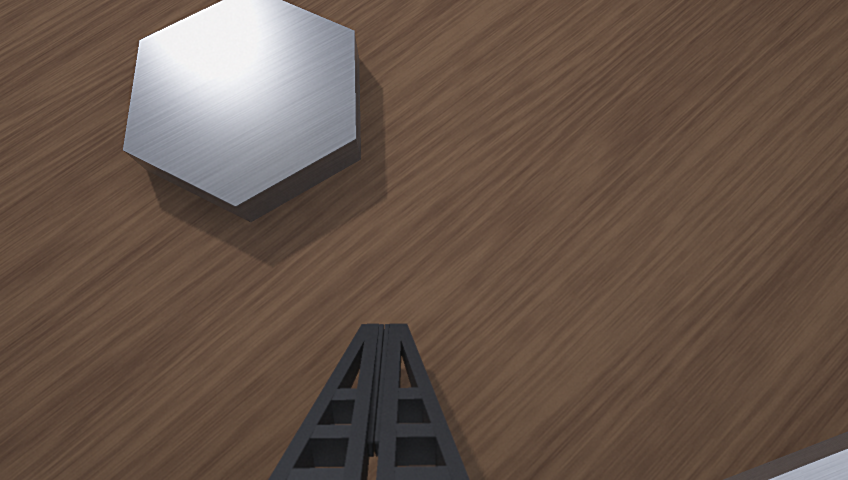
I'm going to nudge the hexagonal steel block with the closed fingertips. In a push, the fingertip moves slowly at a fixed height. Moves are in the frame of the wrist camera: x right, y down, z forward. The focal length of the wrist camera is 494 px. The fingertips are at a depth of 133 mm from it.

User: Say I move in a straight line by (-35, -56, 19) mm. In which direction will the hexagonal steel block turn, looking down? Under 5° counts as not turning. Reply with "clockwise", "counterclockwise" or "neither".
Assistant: neither
